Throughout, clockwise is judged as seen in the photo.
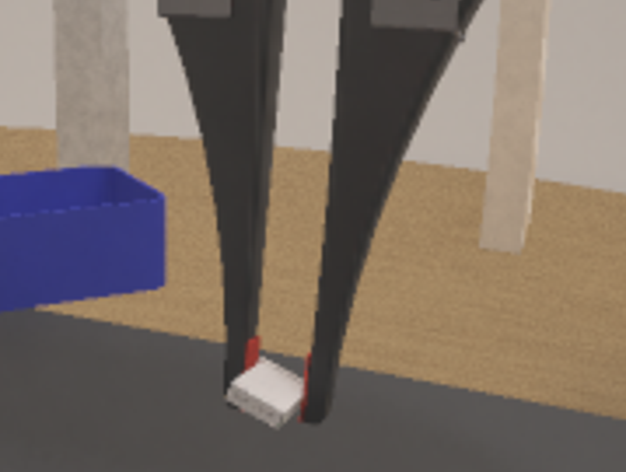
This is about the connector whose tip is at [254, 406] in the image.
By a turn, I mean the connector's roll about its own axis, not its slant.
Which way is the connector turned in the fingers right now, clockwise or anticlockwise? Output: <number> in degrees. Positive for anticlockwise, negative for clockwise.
-19
